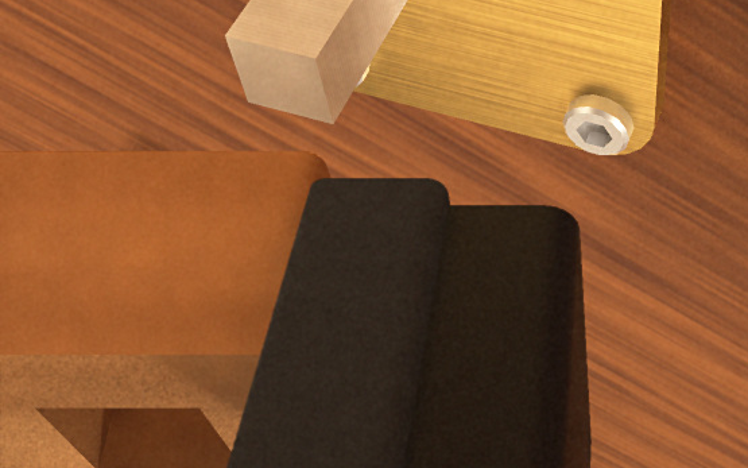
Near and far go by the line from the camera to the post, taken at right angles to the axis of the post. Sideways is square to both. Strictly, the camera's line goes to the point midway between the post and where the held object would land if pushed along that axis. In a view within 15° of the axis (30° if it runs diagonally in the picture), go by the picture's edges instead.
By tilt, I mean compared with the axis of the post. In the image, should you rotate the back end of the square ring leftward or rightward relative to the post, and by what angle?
Leftward, 16°

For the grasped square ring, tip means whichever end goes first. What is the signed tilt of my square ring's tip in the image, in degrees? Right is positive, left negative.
-16°

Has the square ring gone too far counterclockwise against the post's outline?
Yes

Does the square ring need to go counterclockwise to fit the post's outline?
No

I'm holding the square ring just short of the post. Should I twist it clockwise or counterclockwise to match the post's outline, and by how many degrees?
Clockwise, 2 degrees.

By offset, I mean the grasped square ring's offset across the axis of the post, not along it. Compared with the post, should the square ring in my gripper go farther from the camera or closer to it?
It should go closer to the camera.

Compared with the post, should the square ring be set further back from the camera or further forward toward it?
Further forward

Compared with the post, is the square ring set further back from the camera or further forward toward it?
Further back

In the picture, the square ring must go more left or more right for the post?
More left

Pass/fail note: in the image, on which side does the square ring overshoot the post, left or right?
Right
